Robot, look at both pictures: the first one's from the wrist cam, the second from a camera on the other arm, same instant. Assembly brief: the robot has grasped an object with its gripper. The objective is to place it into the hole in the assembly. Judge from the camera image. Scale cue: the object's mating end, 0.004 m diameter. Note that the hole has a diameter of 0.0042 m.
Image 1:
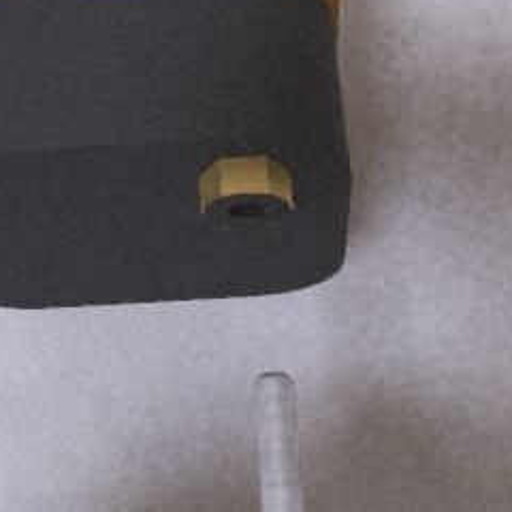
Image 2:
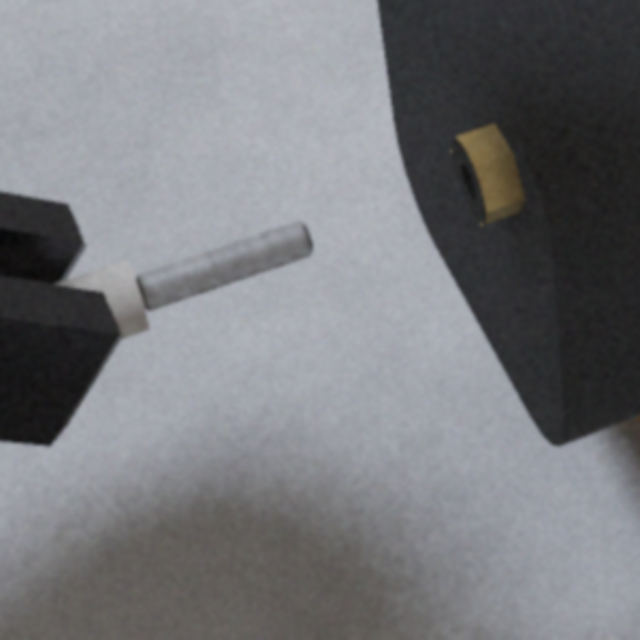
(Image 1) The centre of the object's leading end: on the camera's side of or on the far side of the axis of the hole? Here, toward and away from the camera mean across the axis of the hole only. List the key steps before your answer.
Image 1: tip at (273, 375), hole at (246, 210)
Image 2: tip at (309, 236), hole at (468, 181)
Let g be the gap along the axis, d the offset away from image 1's camera, and s the offset to the right in image 1
s ≈ 1.7 mm
In image 1 it looks 16.3 mm out along the axis: 0.92 g + 0.39 d = 16.3
In image 2 it looks 0.2 mm across the axis (down is positive): 0.69 d + 0.72 s = 0.2
Solving: g = 18.3 mm, d = -1.5 mm
Answer: camera's side
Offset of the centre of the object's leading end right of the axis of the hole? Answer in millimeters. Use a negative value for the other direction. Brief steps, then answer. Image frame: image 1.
Tip at (273, 375), hole at (246, 210)
Gap along the axis ≈ 18.3 mm
Pushed straight in, it lands at (261, 204)
Its miss has a component of 15.0 px right
Scale that way ≈ 8.98 px/mm
Offset = 15.0 / 8.98 = 1.7 mm
Answer: 1.7
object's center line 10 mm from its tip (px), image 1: (281, 485)
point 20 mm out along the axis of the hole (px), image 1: (258, 398)
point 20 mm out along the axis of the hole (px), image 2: (290, 241)
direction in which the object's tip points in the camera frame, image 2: [0.89, -0.30, 0.35]
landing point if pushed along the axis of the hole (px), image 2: (473, 181)
